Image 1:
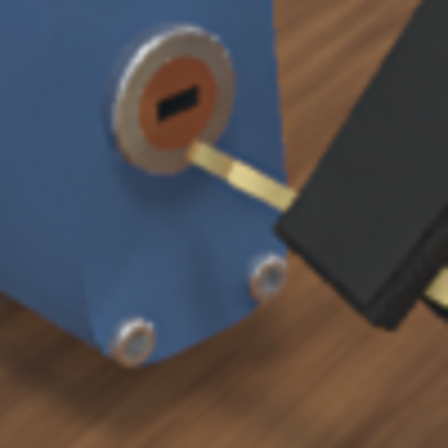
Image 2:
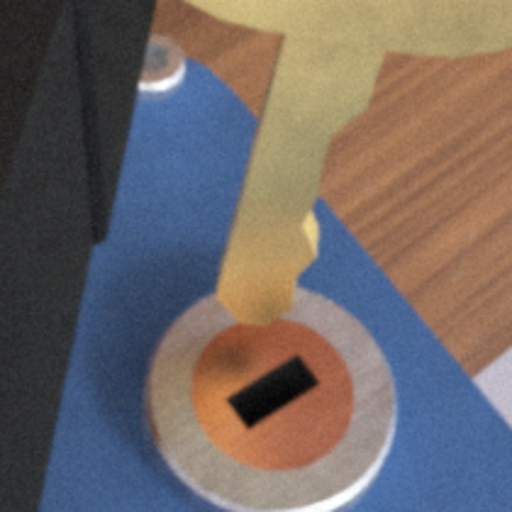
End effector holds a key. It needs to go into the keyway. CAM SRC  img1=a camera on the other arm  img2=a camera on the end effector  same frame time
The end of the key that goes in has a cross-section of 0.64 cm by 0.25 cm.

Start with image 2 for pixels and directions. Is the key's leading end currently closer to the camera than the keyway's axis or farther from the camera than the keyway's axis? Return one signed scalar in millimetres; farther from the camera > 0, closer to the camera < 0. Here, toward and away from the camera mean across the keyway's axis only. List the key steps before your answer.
Image 2: tip at (253, 310), keyway at (273, 391)
Image 1: tip at (195, 150), keyway at (177, 103)
Let g be the gap along the axis, d the offset away from image 2's camera, and s the offset to the right in image 2
s ≈ -3.2 mm
In image 2 it looks 5.0 mm out along the axis: 0.5 g + 0.86 d + 0.02 s = 5.0
In image 1 it looks 4.4 mm out along the axis: 0.7 g - 0.13 d - 0.7 s = 4.4
Solving: g = 3.8 mm, d = 3.7 mm
=> 3.7
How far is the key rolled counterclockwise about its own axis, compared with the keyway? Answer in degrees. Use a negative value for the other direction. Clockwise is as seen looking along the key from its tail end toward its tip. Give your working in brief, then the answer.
Across its tip, its midline runs from (241, 308) to (266, 312)
Matched to the keyway, that would run from (243, 316) to (263, 304)
So it's rolled about 41° clockwise
=> -41
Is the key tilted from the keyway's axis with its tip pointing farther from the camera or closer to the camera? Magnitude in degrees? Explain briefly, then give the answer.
Tip at (253, 310)
30 mm back along its center line: (328, 59)
If it were straight, that would be at (328, 59)
The difference has a component of 0.0 px closer to the camera
At about 12.03 px/mm, that's 0.0 / 12.03 = 0.0 mm
Its tail end leans asin(0.0 / 30) = 0° that way
=> 0°
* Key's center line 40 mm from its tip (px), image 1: (415, 268)
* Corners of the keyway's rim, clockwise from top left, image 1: (154, 102), (198, 83), (200, 105), (157, 123)
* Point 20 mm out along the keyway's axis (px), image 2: (322, 241)
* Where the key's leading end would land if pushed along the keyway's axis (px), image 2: (245, 336)
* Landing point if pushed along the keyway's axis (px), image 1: (175, 140)
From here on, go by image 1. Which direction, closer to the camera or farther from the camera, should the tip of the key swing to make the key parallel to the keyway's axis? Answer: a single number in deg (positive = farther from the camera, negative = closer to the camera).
0
